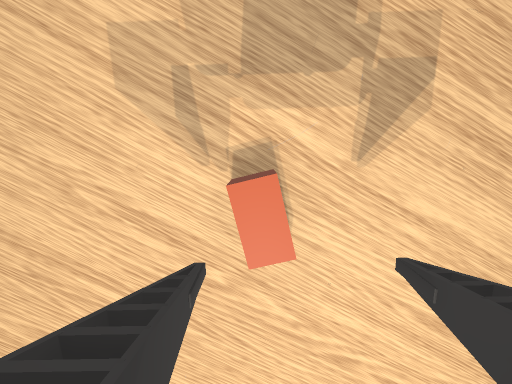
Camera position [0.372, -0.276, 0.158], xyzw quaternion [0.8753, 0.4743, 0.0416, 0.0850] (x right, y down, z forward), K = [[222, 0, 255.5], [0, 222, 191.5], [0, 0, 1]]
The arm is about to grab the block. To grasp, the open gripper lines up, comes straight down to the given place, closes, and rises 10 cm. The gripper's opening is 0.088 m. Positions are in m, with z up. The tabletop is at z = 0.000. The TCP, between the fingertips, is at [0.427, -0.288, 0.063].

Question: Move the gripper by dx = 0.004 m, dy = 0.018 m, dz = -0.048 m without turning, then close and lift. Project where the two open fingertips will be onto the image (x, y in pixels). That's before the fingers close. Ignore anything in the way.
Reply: [247, 222] and [378, 218]

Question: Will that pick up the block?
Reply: No.

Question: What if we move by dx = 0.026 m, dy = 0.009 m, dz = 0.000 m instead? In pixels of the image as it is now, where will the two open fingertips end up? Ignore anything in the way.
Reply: [252, 300] and [437, 297]

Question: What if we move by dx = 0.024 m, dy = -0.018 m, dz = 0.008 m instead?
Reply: [199, 337] and [392, 333]

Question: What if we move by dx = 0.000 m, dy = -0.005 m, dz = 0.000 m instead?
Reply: [196, 273] and [384, 269]

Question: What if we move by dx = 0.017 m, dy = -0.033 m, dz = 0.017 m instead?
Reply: [156, 360] and [366, 356]
